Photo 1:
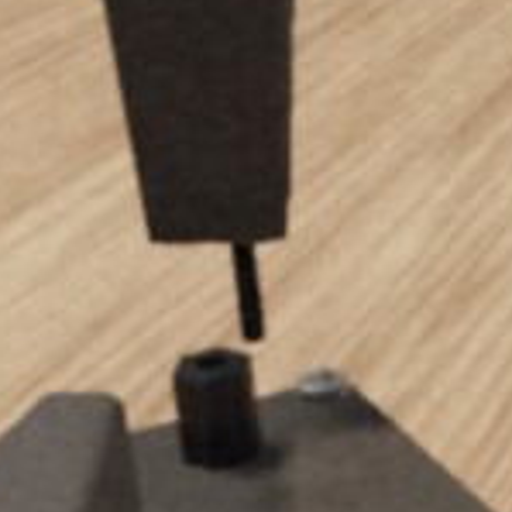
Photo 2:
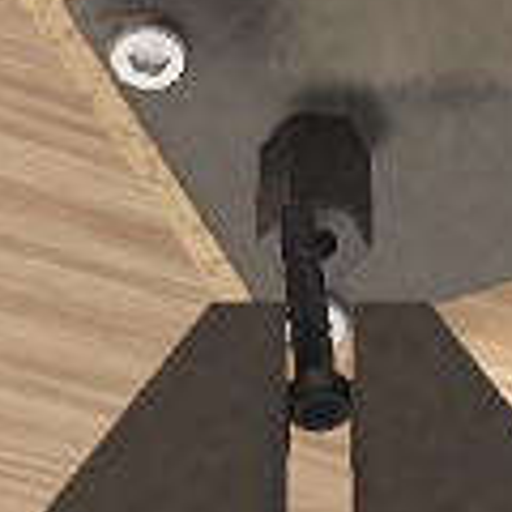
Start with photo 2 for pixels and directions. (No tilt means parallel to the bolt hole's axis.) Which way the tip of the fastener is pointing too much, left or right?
It points too much to the left.
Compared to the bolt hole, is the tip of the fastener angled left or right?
Left.
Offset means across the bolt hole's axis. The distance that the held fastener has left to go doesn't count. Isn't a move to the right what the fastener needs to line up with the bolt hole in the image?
Yes
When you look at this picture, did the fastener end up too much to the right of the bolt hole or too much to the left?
left
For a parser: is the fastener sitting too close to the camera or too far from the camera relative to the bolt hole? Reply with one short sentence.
It is too close to the camera.
